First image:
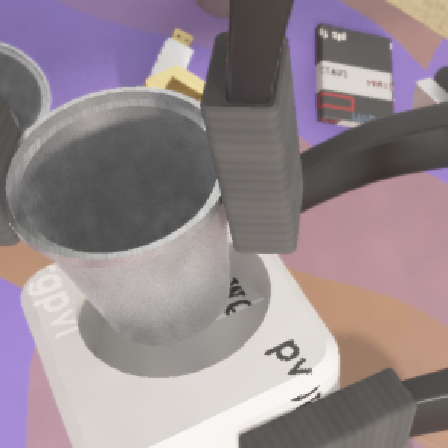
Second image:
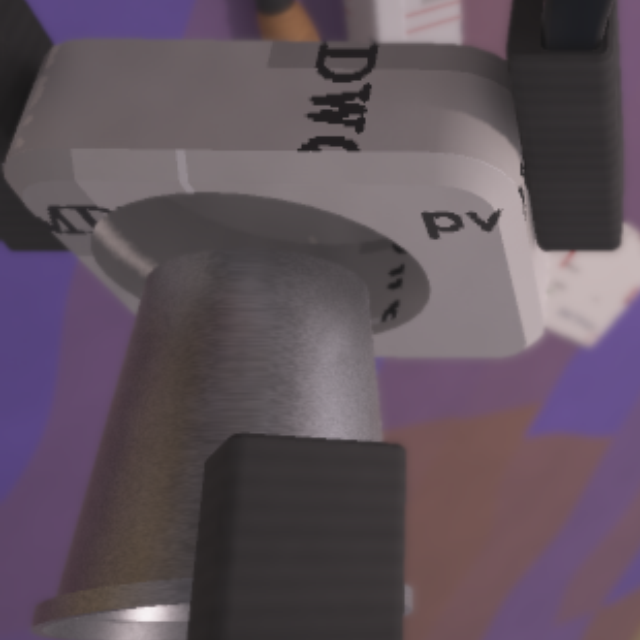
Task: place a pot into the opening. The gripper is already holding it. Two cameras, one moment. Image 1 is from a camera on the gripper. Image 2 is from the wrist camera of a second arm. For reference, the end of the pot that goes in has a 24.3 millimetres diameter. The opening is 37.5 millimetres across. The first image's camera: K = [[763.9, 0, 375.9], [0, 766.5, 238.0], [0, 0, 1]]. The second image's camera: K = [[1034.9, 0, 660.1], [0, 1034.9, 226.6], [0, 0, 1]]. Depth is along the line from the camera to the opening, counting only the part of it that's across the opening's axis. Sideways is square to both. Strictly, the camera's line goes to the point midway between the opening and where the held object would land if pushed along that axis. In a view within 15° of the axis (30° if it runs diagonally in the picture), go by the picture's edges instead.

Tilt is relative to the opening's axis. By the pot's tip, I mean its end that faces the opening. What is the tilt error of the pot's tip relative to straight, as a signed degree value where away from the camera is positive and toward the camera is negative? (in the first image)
+6°

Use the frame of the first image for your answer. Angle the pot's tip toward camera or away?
toward

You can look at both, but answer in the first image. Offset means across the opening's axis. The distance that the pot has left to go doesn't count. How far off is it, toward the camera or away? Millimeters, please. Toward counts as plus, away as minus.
-1 mm

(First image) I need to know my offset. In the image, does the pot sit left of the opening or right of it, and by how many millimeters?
Left of it, 1 mm

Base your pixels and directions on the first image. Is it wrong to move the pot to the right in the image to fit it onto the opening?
No

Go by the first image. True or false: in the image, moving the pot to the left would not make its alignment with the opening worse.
False

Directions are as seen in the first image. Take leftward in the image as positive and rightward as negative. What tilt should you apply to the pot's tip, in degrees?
3°
